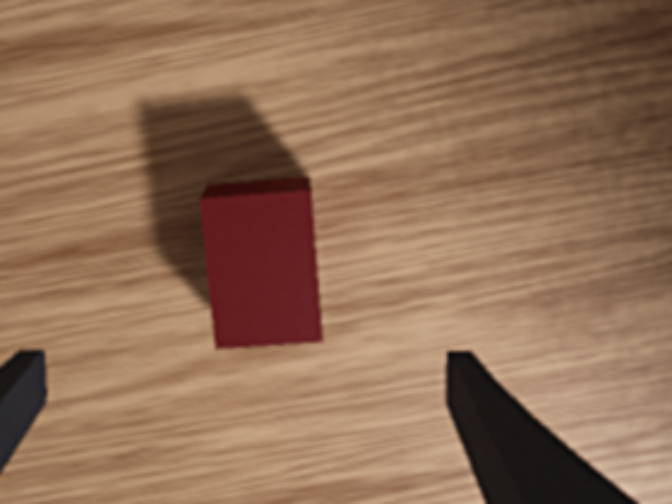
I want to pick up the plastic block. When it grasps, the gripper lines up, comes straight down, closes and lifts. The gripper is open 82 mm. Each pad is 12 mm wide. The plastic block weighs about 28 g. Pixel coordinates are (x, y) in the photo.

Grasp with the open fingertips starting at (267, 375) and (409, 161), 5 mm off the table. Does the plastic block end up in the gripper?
No
